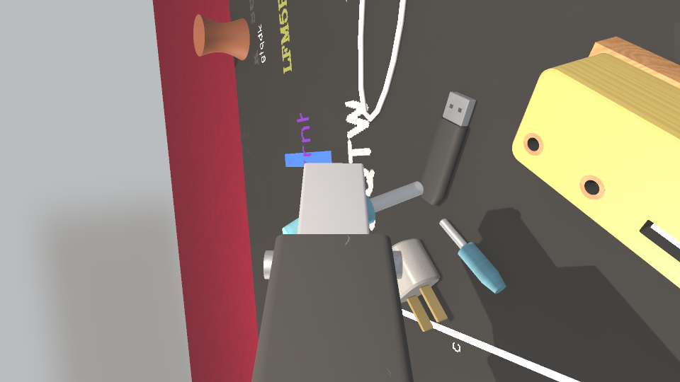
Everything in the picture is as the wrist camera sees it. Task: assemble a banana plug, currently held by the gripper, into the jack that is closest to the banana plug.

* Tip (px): (420, 187)
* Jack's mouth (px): (533, 144)
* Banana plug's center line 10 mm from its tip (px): (391, 198)
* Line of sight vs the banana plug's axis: 58°
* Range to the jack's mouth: 15.2 cm
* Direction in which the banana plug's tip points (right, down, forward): [0.88, -0.31, 0.37]
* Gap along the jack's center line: 45 mm
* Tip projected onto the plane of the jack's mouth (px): (533, 144)
